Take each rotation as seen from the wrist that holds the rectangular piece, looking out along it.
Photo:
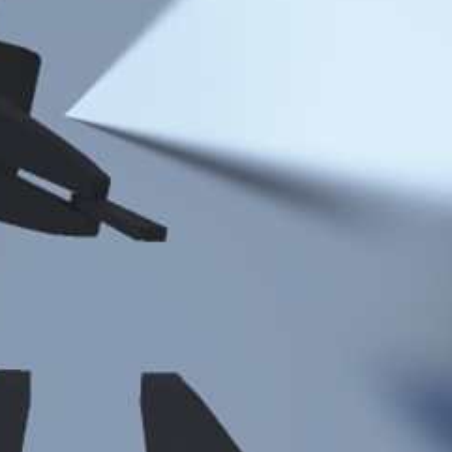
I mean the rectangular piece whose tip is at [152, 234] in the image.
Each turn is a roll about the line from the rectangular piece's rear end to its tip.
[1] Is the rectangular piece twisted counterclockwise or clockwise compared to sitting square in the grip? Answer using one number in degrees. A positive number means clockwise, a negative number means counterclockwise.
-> 7
